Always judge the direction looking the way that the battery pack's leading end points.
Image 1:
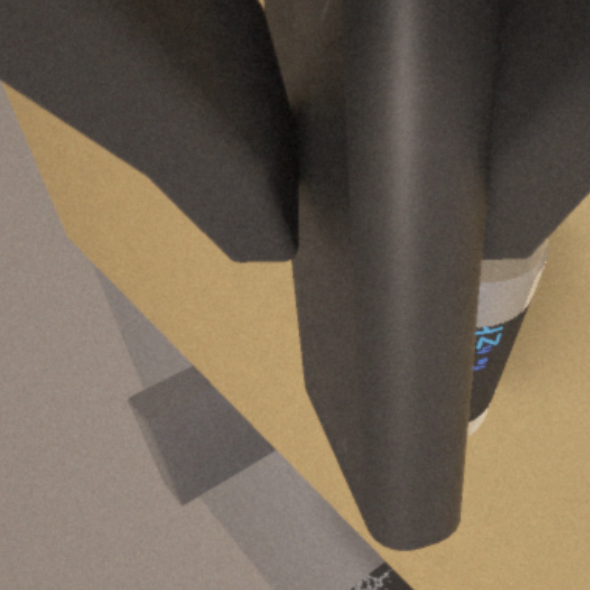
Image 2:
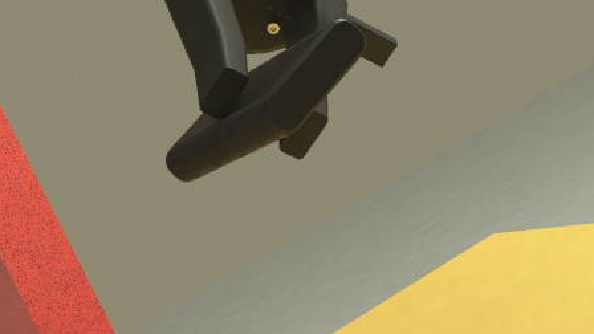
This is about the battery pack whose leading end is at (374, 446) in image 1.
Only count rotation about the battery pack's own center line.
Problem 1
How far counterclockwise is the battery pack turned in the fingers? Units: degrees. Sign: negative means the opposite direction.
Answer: 20
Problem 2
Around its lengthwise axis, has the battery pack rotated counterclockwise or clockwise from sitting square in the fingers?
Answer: Counterclockwise
